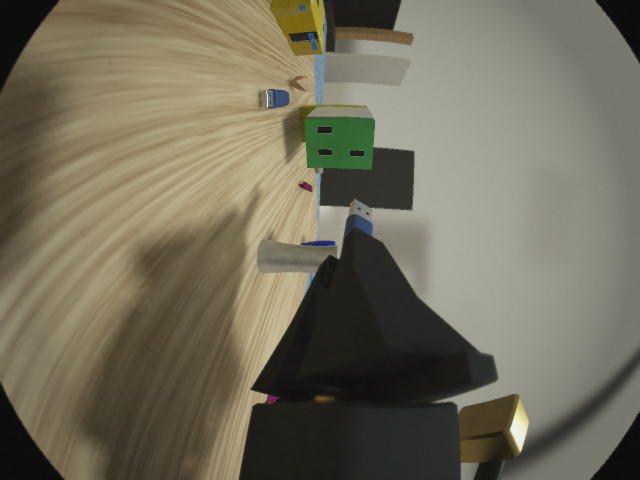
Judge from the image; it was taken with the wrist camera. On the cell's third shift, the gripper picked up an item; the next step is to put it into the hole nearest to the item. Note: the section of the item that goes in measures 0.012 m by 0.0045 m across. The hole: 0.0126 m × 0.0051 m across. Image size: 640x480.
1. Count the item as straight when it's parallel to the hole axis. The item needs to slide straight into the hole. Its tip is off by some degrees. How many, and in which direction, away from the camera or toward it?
10 degrees, toward the camera.
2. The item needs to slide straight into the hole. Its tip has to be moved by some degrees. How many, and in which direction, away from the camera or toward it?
10 degrees, away from the camera.
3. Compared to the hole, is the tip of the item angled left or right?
Right.
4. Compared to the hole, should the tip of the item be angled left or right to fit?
Left.
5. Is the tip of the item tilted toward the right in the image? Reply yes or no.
yes
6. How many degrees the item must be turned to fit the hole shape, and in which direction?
32° counterclockwise
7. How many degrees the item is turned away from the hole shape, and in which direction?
32° clockwise
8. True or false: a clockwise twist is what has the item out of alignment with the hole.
True
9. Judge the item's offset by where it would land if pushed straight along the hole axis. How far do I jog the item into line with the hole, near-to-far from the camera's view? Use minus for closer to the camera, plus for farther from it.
-1.6 mm
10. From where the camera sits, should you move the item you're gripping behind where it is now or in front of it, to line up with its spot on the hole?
In front
